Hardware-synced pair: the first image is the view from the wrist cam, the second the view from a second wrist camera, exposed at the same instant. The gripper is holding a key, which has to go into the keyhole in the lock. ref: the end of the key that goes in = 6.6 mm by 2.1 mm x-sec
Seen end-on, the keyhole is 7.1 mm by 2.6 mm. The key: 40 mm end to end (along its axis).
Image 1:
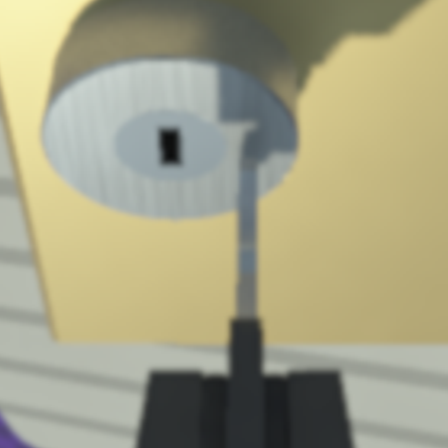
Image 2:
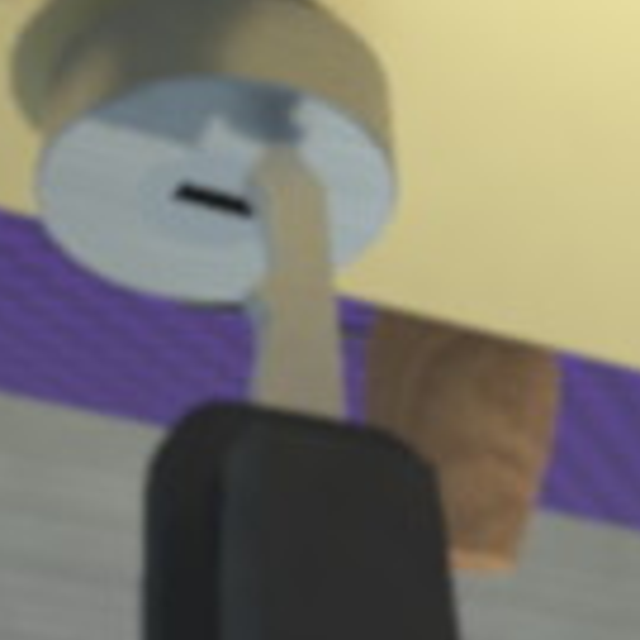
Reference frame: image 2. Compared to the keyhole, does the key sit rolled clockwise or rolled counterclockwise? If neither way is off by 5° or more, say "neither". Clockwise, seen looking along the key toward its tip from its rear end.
neither
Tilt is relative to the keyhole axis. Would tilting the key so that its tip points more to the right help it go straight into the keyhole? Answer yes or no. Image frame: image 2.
yes
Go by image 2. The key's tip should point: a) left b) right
b
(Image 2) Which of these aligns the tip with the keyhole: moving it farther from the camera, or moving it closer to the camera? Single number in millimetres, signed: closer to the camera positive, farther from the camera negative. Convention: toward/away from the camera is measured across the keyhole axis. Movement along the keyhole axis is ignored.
-7.4
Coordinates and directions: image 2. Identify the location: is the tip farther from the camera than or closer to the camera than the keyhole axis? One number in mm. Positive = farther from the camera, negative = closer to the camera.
-7.4
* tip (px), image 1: (247, 162)
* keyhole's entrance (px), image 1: (170, 146)
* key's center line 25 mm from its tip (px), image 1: (245, 391)
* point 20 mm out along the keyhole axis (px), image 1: (157, 315)
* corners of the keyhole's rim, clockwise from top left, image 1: (156, 126), (180, 126), (183, 166), (160, 166)
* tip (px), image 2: (278, 152)
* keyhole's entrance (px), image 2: (216, 200)
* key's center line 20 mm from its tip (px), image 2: (292, 409)
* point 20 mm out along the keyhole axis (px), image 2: (210, 447)
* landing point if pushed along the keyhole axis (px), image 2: (278, 141)
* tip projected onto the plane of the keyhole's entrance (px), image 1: (247, 154)
